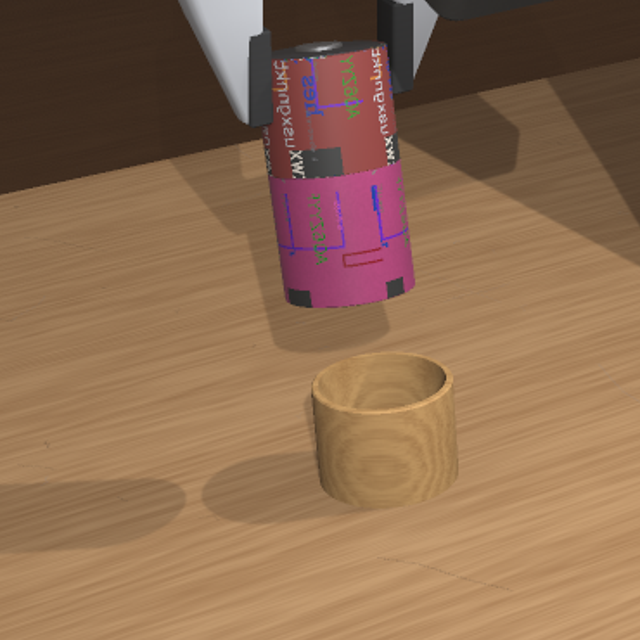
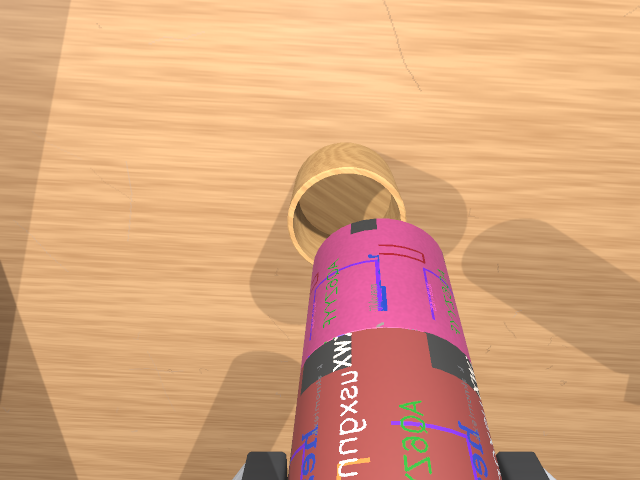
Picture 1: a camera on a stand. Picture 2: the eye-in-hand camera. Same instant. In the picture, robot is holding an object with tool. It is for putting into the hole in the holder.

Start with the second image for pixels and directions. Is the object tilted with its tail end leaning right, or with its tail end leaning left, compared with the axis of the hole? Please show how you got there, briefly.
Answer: Leading end at (378, 271)
30 mm back along its center line: (384, 373)
If it were straight, that would be at (393, 355)
The difference has a component of 10.0 px left
At about 5.21 px/mm, that's 10.0 / 5.21 = 1.9 mm
Its tail end leans asin(1.9 / 30) = 4° that way, so its leading end points right
So: Left
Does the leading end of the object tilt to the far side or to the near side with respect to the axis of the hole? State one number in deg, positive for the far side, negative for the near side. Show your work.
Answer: If it were straight, the object would be seen about 33° from end-on
It's seen about 42° from end-on
Its tail end leans 42 - 33 = 9° to the far side, so its leading end points to the near side
So: -9
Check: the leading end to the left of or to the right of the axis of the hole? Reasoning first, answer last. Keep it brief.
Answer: Leading end at (378, 271), hole at (346, 224)
Gap along the axis ≈ 27.1 mm
Pushed straight in, it lands at (369, 224)
Its miss has a component of 22.8 px right
Scale that way ≈ 3.23 px/mm
Offset = 22.8 / 3.23 = 7.1 mm
So: Right
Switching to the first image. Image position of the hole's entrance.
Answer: (382, 380)
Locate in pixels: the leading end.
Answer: (350, 292)
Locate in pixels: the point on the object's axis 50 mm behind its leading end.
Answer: (324, 94)
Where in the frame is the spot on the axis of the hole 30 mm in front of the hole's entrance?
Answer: (373, 274)
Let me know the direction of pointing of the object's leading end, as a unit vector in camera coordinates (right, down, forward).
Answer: [0.10, 0.95, 0.28]
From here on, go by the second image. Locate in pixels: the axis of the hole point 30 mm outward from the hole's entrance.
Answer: (350, 277)
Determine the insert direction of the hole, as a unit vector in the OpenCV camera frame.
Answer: [0.01, -0.46, 0.89]
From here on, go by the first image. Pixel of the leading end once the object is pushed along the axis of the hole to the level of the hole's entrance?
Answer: (358, 388)
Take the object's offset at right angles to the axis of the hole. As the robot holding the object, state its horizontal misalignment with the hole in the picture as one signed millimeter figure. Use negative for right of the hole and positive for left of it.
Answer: +6.1 mm
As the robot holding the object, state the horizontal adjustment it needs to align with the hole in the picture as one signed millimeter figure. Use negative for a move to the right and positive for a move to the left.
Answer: -6.1 mm
